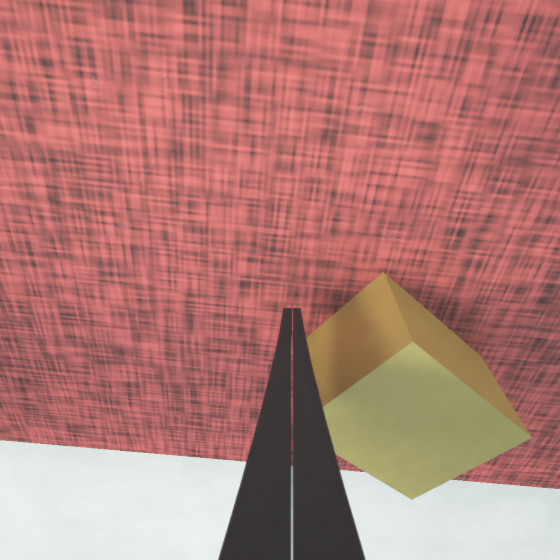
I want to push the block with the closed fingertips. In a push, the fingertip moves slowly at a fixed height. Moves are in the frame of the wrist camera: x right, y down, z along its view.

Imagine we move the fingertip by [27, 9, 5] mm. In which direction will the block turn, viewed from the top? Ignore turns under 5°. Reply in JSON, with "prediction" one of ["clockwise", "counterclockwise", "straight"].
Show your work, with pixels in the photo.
The push goes from [292, 316] to [371, 341].
In the photo, it goes mostly right.
The center of mass is at [397, 388]. Projected to the push's height, it's at [395, 382].
The push's line passes above the center of mass.
Pushing right, above the center of mass, turns it clockwise.
Answer: {"prediction": "clockwise"}

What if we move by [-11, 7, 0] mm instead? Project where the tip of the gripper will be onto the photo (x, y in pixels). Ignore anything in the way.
[258, 336]

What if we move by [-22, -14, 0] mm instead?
[226, 273]
